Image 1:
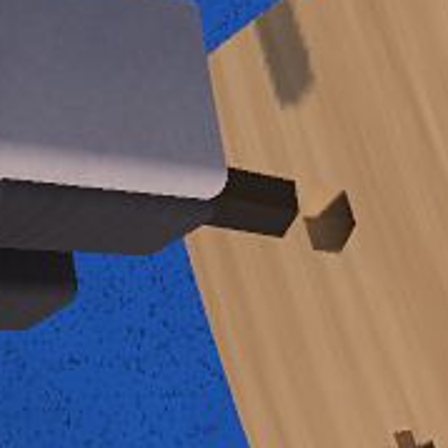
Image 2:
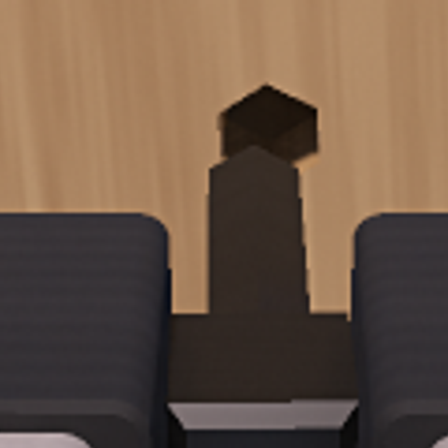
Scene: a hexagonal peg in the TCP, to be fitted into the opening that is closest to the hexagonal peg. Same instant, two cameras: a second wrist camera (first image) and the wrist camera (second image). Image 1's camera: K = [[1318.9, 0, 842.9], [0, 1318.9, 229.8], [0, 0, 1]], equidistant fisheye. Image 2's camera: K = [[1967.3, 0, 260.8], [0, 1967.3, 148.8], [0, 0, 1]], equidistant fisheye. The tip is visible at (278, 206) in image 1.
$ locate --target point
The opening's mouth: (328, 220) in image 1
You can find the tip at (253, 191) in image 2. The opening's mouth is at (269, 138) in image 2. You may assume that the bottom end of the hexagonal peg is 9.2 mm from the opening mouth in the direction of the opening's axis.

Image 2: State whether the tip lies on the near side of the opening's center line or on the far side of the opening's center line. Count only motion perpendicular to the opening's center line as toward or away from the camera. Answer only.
Far side
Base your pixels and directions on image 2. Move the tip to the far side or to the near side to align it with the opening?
Near side
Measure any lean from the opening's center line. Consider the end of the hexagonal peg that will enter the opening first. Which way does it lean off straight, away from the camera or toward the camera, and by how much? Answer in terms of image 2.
Toward the camera, 8°
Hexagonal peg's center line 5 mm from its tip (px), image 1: (244, 200)
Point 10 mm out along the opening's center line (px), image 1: (269, 220)
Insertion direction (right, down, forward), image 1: [0.33, 0.00, 0.94]
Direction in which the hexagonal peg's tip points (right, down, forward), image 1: [0.39, 0.12, 0.91]
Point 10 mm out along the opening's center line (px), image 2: (269, 180)
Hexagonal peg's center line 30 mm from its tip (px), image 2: (261, 430)
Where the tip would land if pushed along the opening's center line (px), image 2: (254, 152)
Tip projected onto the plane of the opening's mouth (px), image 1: (332, 207)
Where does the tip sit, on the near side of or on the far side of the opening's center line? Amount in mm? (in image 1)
Near side, 0.6 mm
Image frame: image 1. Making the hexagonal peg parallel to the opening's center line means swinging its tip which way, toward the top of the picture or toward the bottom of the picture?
Up
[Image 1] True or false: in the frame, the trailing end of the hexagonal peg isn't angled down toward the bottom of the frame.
True
